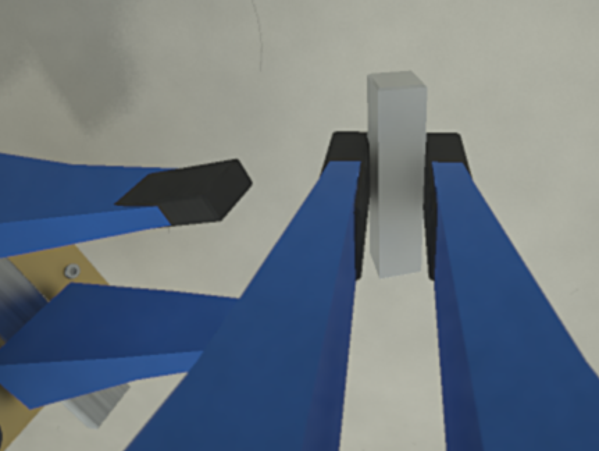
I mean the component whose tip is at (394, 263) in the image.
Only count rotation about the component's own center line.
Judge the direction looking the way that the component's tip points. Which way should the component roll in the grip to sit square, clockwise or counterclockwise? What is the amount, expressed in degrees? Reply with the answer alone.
clockwise, 16°
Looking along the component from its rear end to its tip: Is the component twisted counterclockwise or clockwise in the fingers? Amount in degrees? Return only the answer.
counterclockwise, 16°
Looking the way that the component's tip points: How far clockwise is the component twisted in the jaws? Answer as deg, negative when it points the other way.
-16
